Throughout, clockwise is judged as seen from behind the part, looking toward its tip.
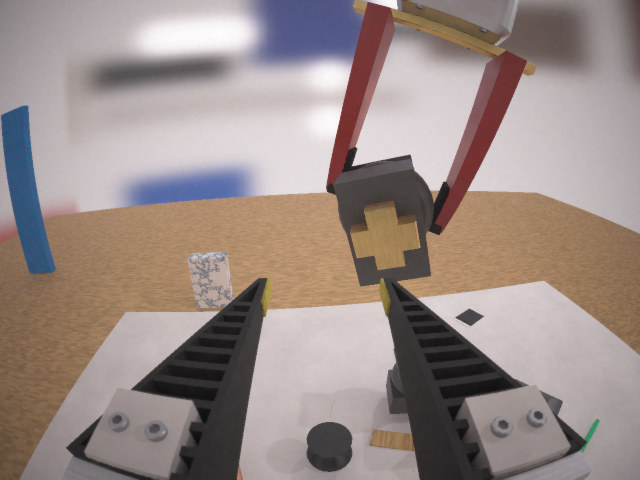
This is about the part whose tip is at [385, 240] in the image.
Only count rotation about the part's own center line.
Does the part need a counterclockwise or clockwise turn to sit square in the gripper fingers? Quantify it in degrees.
32° counterclockwise
